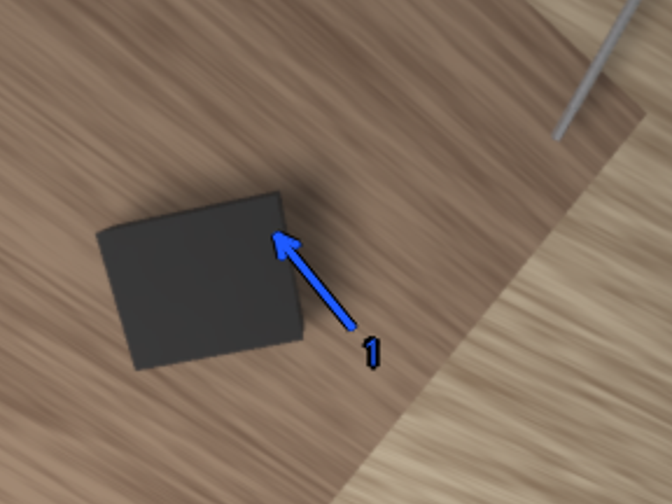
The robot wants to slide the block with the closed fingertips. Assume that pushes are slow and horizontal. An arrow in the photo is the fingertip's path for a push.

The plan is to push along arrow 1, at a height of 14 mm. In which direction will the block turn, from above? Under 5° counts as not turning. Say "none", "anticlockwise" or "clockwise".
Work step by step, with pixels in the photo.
The push goes from [351, 327] to [277, 236].
In the photo, it goes mostly up.
The center of mass is at [206, 281].
The push's line passes right of the center of mass.
Pushing up, right of the center of mass, turns it counterclockwise.
Answer: anticlockwise
